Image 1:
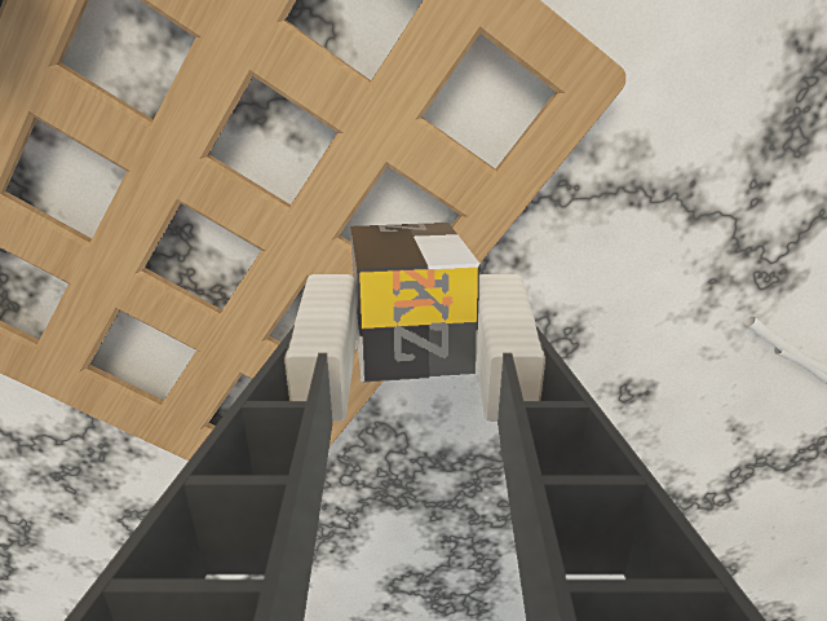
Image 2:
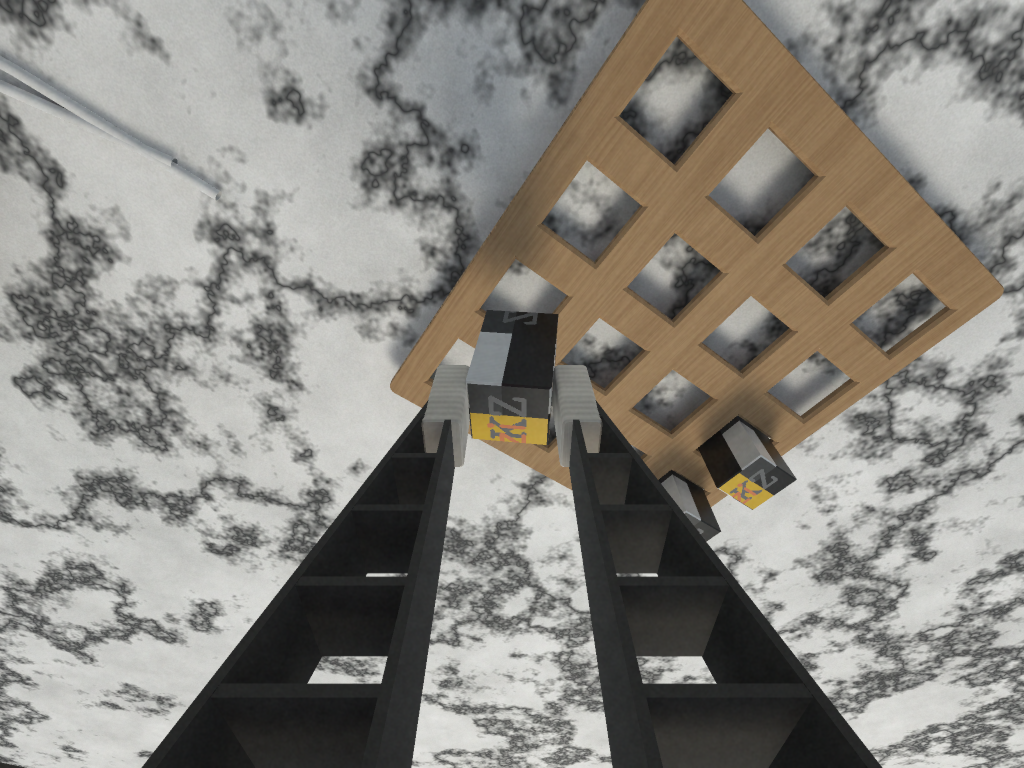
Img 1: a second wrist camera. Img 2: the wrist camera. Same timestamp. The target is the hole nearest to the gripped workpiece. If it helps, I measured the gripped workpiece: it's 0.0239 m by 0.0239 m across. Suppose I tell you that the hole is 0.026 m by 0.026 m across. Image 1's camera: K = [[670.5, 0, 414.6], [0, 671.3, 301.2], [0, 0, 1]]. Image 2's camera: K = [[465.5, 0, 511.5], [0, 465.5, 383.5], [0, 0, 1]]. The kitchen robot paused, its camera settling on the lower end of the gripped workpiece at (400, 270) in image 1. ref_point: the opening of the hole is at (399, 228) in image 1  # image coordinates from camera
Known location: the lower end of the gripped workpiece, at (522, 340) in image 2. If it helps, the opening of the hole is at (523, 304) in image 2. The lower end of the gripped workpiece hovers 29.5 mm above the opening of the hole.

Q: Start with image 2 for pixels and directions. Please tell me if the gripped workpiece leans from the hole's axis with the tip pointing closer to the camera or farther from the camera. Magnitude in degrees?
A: closer, 9°

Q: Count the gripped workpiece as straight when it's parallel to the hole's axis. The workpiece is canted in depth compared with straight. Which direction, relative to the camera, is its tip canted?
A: Toward the camera

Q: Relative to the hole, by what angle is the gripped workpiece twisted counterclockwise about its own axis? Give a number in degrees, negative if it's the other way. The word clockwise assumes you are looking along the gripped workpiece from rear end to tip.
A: 35

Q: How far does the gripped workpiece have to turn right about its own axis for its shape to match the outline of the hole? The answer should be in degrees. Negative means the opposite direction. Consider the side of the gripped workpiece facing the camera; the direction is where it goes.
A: 35
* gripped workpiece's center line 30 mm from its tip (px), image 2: (511, 398)

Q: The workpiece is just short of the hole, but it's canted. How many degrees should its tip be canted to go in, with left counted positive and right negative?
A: +6°

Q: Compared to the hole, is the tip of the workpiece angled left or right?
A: Right.
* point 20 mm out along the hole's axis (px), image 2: (523, 326)

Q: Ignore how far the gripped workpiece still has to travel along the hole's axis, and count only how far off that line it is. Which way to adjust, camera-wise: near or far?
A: Near.

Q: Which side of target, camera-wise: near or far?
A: Far.
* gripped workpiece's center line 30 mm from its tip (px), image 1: (415, 312)
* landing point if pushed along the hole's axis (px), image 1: (399, 226)
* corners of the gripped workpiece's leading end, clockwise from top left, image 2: (488, 310), (556, 314), (553, 367), (491, 363)
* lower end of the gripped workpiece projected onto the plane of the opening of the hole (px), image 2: (522, 306)

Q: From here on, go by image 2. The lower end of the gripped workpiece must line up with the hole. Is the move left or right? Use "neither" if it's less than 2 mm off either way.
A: neither
